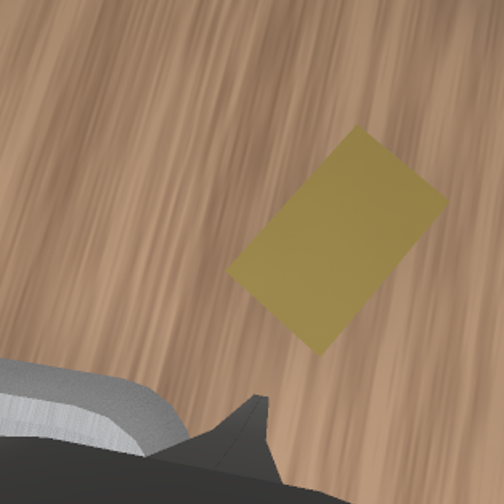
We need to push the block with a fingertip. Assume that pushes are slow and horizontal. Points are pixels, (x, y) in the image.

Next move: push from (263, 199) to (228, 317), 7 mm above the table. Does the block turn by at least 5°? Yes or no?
Yes
